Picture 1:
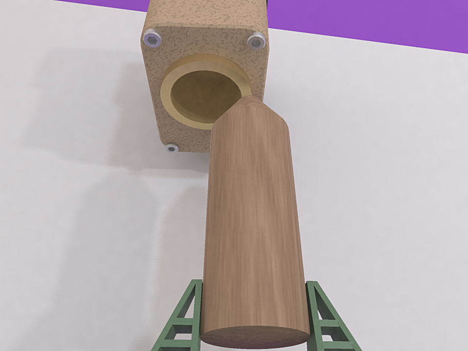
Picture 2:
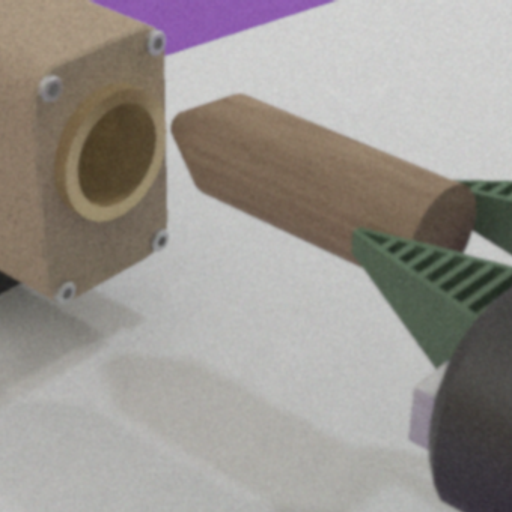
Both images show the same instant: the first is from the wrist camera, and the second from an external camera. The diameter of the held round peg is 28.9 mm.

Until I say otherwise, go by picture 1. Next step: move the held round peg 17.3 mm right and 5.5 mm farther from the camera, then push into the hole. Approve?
No. That move goes the wrong way. Shift the held round peg 17.3 mm left and 5.5 mm farther from the camera. Then guide it straight in.
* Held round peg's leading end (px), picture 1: (248, 102)
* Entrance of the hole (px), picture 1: (206, 98)
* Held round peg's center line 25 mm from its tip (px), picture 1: (250, 151)
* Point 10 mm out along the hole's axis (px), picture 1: (205, 116)
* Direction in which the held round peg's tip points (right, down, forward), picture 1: [0.01, -0.82, 0.57]
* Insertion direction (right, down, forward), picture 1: [0.01, -0.82, 0.57]
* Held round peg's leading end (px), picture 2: (179, 124)
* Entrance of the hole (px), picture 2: (117, 155)
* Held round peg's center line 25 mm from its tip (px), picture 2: (248, 154)
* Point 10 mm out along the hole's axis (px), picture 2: (143, 168)
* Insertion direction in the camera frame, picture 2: [-0.74, -0.41, 0.54]
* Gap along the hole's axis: 6.7 mm
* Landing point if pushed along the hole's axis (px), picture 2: (162, 116)
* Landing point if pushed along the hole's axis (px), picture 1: (248, 90)
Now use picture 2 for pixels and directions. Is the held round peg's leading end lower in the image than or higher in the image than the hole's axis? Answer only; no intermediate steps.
Higher
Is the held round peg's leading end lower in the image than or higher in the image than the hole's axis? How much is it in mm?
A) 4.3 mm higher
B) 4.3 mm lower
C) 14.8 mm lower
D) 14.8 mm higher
D
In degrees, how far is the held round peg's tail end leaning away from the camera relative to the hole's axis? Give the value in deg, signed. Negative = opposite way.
0
